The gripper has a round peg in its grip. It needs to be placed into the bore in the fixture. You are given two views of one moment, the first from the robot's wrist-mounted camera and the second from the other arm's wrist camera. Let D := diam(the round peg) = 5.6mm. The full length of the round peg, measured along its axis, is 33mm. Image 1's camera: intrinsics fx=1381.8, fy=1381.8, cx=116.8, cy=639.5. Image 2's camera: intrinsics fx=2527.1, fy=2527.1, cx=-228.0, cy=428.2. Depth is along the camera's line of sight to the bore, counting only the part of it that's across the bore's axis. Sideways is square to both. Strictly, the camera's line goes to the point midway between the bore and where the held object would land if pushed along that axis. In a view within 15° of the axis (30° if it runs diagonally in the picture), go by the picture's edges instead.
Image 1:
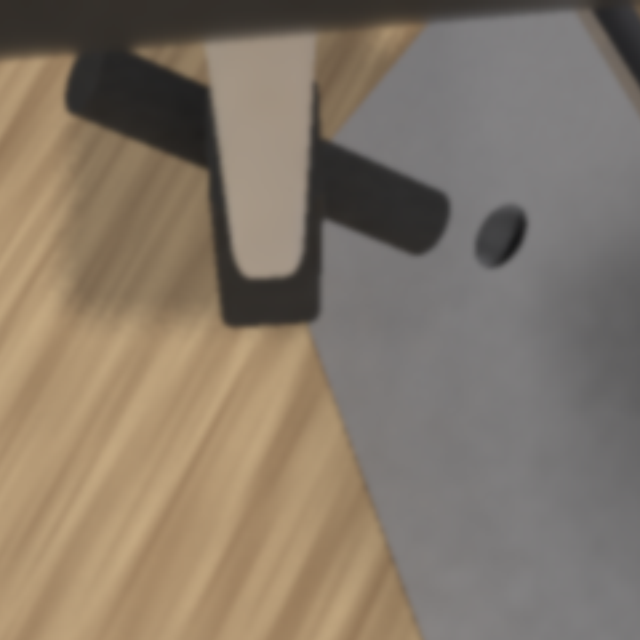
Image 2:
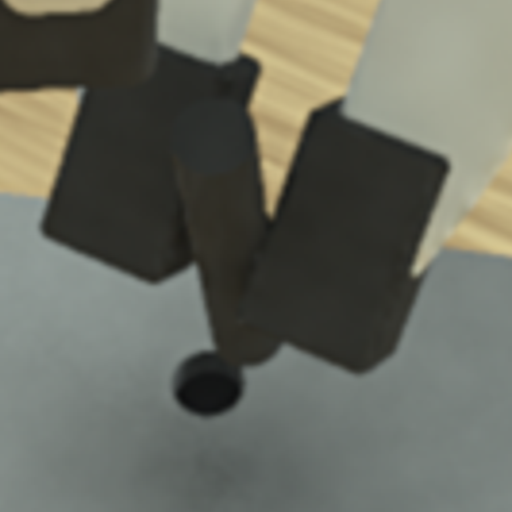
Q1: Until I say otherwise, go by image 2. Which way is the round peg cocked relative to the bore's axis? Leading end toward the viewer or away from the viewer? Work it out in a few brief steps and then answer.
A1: If it were straight, the round peg would be seen about 26° from end-on
It's seen about 23° from end-on
Its rear end leans 26 - 23 = 3° toward the viewer, so its leading end points away from the viewer
Final answer: away
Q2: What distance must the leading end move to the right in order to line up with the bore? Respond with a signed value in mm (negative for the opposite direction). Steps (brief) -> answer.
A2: Leading end at [248, 334], bore at [208, 383]
Gap along the axis ≈ 10.8 mm
Pushed straight in, it lands at [251, 392]
Its miss has a component of 42.4 px to the right
Scale that way ≈ 12.63 px/mm
Offset = 42.4 / 12.63 = 3.4 mm
Final answer: -3.4
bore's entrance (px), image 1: [500, 236]
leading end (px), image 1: [426, 223]
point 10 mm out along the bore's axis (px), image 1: [422, 197]
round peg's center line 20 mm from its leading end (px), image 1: [232, 139]
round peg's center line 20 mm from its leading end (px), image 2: [228, 222]
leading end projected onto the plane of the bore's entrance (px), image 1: [512, 264]
